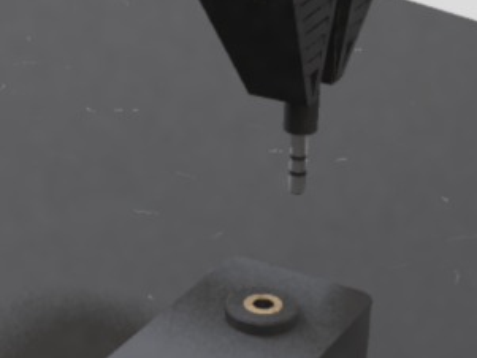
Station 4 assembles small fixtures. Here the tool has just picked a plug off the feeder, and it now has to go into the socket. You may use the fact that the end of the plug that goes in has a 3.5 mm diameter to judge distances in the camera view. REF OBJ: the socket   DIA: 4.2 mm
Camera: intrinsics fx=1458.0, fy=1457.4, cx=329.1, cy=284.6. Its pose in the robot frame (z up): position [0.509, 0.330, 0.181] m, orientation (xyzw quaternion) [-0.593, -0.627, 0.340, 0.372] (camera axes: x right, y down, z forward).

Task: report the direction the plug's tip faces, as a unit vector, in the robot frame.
[0.00, 0.00, -1.00]

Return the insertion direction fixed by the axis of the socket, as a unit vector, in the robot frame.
[0.00, 0.00, -1.00]

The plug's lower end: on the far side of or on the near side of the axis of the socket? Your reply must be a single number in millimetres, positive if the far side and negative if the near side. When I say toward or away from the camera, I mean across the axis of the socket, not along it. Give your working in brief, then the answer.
Tip at [296, 191], socket at [263, 304]
Gap along the axis ≈ 8.8 mm
Pushed straight in, it lands at [294, 230]
Its miss has a component of 75.5 px to the far side
Scale that way ≈ 2.44 px/mm
Offset = 75.5 / 2.44 = 30.9 mm
Answer: 30.9

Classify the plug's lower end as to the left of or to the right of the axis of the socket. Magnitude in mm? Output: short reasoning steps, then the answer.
Tip at [296, 191], socket at [263, 304]
Gap along the axis ≈ 8.8 mm
Pushed straight in, it lands at [294, 230]
Its miss has a component of 27.1 px right
Scale that way ≈ 5.07 px/mm
Offset = 27.1 / 5.07 = 5.3 mm
Answer: Right, 5.3 mm
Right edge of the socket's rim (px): [274, 304]
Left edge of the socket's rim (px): [252, 303]
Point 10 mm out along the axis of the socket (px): [265, 257]
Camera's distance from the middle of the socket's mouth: 27.5 cm
